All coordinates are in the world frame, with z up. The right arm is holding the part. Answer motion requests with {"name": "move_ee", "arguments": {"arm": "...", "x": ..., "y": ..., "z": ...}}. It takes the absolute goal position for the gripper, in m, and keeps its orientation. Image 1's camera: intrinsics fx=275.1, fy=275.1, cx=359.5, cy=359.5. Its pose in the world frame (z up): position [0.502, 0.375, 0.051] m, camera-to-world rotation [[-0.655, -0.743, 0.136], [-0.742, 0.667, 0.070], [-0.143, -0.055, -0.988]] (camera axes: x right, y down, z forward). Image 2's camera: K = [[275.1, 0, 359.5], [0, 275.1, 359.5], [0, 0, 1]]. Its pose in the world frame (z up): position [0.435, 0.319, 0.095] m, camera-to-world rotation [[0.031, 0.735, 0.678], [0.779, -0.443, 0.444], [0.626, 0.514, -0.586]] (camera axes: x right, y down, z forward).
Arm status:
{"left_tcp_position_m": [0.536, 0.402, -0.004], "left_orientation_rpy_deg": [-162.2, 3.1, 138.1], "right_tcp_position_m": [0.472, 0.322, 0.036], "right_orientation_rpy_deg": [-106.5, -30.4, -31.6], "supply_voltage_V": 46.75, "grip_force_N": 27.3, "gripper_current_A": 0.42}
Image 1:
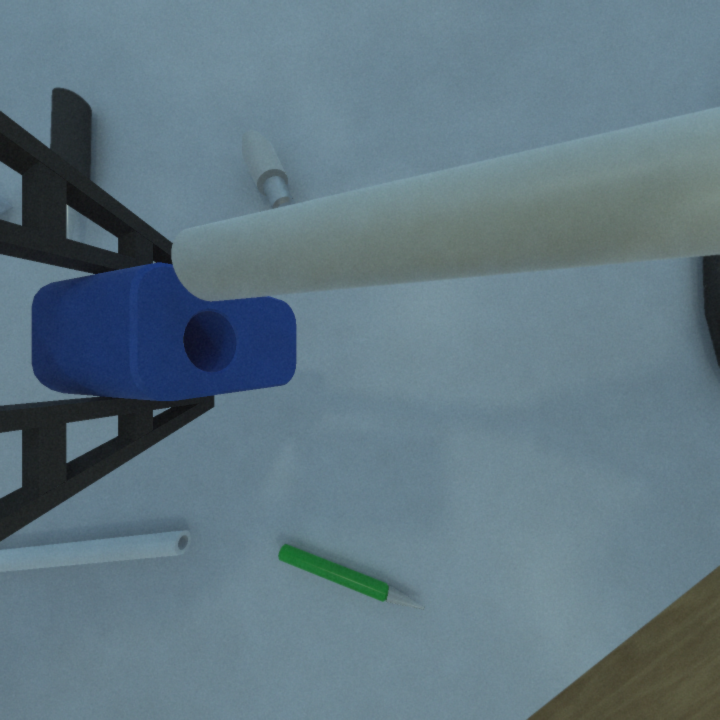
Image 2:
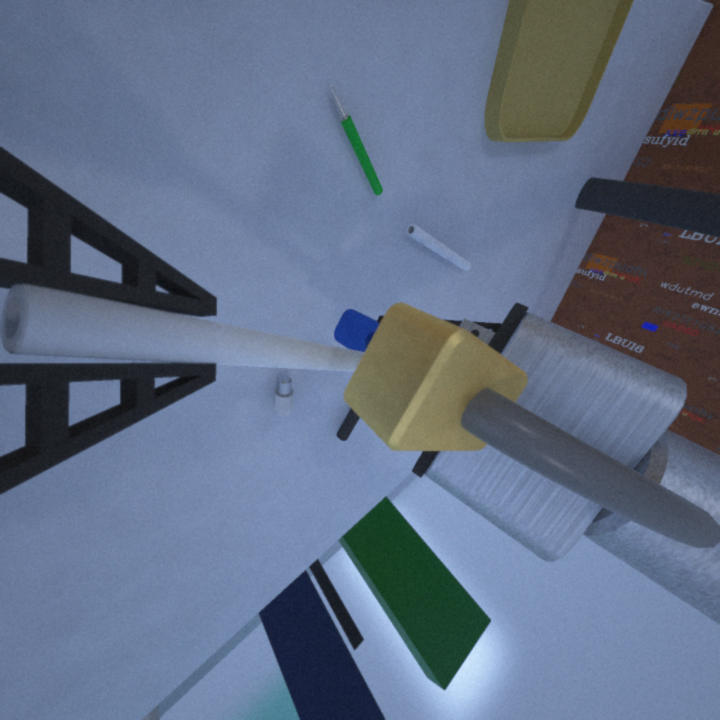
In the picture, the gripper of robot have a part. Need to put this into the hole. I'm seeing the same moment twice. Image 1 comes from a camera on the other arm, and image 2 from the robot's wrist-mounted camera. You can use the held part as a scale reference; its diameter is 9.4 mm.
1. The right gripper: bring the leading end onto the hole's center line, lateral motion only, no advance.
{"name": "move_ee", "arguments": {"arm": "right", "x": 0.464, "y": 0.327, "z": 0.027}}
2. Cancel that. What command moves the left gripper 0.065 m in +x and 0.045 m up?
{"name": "move_ee", "arguments": {"arm": "left", "x": 0.601, "y": 0.402, "z": 0.041}}
